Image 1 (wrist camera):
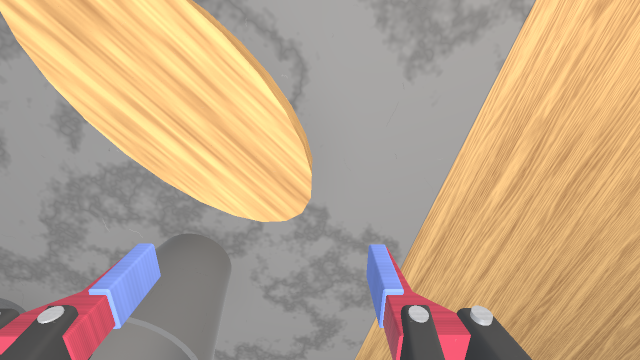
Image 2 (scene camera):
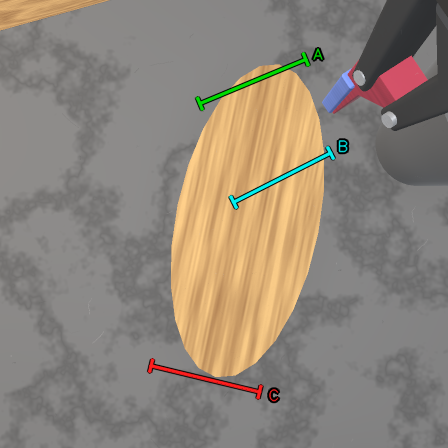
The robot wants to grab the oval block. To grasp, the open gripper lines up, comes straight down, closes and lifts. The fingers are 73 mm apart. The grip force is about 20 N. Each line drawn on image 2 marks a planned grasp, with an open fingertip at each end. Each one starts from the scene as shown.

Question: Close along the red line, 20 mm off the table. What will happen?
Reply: The fingers miss it, and close on air.

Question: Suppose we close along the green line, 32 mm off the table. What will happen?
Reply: It slips out as the fingers close.
